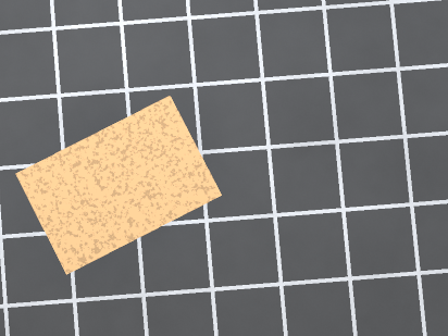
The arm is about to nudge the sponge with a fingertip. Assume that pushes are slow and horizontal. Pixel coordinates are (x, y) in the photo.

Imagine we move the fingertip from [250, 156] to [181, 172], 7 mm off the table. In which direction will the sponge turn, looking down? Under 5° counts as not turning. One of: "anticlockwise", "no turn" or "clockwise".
no turn
